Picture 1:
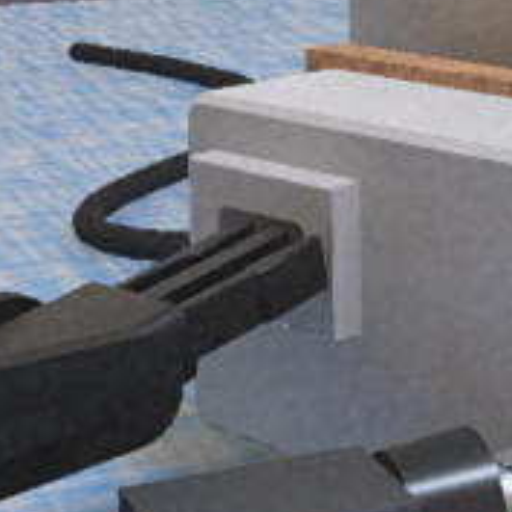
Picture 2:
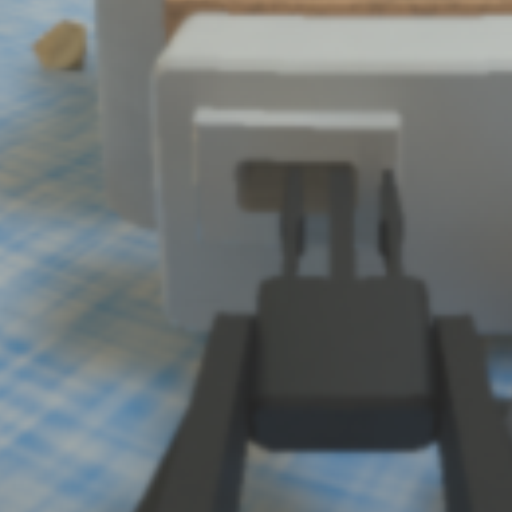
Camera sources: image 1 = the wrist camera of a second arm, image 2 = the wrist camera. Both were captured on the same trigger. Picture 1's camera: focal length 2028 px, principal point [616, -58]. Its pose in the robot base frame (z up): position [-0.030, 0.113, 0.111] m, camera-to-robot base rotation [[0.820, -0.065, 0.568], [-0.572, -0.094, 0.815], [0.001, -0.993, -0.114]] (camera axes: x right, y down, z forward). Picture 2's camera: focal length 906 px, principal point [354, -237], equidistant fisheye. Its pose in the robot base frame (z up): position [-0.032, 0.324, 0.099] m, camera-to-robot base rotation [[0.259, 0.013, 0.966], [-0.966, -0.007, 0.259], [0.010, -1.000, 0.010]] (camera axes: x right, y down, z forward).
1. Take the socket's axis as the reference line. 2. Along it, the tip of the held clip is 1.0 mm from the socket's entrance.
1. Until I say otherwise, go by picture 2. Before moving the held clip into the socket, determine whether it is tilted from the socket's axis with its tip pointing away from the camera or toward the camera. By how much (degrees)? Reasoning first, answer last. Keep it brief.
Tip at [341, 189]
30 mm back along its center line: [342, 334]
If it were straight, that would be at [339, 298]
The difference has a component of 37.7 px away from the camera
At about 6.68 px/mm, that's 37.7 / 6.68 = 5.6 mm
Its rear end leans asin(5.6 / 30) = 11° that way, so its tip points toward the camera
Answer: 11 degrees toward
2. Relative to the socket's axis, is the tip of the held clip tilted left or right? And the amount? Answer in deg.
1 degree left
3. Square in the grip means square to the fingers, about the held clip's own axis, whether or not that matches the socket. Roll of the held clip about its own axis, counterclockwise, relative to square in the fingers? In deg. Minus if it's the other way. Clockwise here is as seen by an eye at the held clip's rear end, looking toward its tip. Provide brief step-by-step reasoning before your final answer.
Across its tip, its midline runs from [289, 188] to [392, 189]
Square in the fingers, that would run from [289, 188] to [392, 188]
So it's rolled about 0°
Answer: 0
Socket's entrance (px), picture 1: [260, 245]
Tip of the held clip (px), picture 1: [286, 252]
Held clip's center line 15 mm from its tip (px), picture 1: [201, 297]
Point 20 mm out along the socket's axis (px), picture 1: [141, 277]
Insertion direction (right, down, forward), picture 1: [0.64, -0.09, 0.76]
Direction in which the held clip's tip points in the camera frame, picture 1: [0.62, -0.27, 0.74]
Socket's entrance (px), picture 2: [296, 187]
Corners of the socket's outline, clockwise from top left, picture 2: [234, 159], [358, 162], [357, 214], [236, 211]
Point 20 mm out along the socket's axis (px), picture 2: [288, 254]
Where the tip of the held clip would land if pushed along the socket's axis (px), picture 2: [341, 186]
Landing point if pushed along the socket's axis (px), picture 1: [292, 251]
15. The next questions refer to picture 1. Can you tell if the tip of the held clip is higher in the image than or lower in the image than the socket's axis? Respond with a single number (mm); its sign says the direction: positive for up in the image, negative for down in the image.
-1.8
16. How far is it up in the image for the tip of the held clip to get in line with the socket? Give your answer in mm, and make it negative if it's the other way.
+1.8
